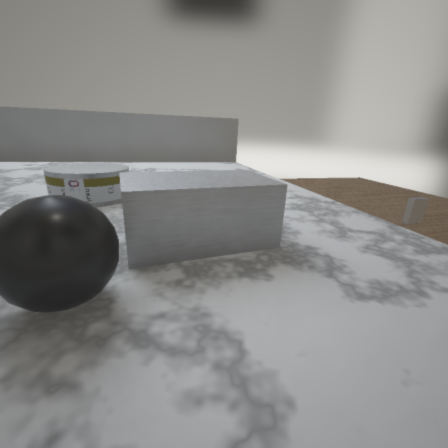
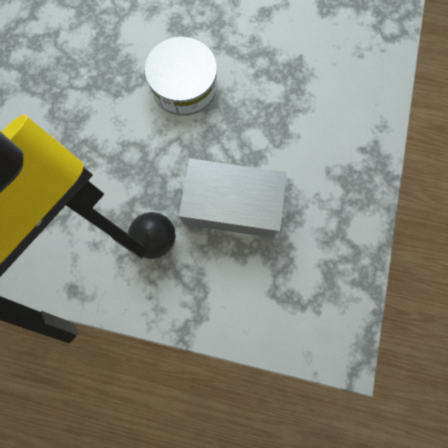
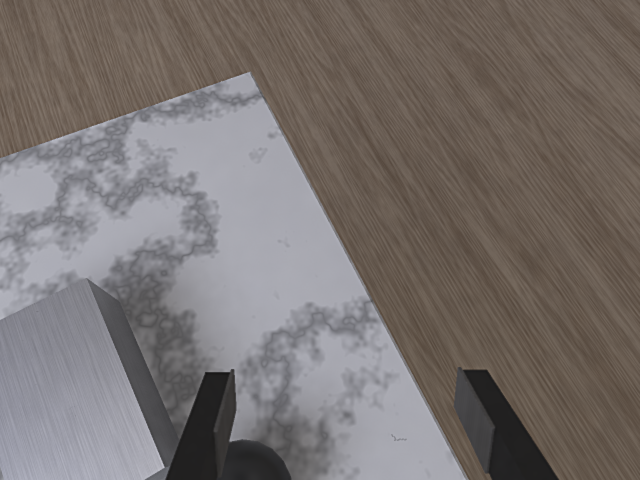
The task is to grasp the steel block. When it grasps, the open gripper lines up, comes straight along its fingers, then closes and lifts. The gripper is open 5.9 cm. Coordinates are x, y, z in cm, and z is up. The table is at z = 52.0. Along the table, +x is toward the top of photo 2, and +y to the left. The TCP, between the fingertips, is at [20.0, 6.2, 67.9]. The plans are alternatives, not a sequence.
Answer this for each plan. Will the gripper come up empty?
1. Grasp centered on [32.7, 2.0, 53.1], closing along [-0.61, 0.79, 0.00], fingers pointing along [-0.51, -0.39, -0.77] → Yes
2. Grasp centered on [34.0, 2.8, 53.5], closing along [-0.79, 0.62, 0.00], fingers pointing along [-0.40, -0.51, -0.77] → Yes
